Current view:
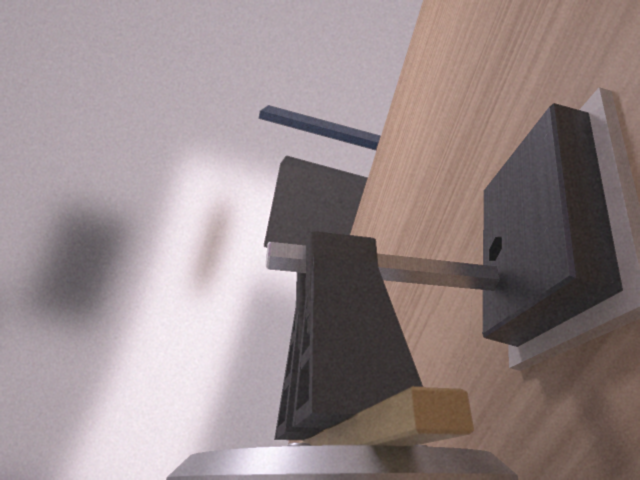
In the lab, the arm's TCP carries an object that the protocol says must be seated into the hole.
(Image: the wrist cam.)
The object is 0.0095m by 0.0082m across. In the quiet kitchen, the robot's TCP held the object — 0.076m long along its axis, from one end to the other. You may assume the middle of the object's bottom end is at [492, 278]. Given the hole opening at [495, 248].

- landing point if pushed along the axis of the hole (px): [495, 278]

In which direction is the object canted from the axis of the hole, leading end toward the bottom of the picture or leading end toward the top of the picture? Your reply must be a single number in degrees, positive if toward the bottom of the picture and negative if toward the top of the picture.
-8

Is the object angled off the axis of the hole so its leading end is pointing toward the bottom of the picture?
no

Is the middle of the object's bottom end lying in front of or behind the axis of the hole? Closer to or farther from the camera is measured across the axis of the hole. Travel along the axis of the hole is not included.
in front

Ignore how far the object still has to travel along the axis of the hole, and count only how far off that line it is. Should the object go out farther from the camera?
Yes
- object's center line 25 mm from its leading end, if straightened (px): [420, 258]
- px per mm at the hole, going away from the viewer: 1.2
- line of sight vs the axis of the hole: 67°
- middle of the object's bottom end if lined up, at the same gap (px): [492, 248]
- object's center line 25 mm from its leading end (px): [423, 271]
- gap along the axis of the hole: 1.1 mm
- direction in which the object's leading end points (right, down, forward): [0.98, 0.11, 0.19]

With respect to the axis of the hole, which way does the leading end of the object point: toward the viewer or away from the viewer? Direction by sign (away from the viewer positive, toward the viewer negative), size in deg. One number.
11
